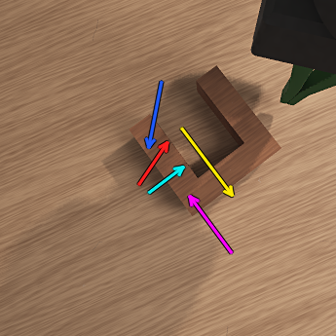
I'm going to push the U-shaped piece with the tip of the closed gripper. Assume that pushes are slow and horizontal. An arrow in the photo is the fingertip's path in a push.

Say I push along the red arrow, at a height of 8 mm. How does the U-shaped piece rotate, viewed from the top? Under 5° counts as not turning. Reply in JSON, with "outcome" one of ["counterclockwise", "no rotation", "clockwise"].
{"outcome": "clockwise"}

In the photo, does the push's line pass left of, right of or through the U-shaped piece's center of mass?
Left of it

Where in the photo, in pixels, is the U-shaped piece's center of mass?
[209, 147]

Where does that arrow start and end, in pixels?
From [139, 184] to [167, 142]
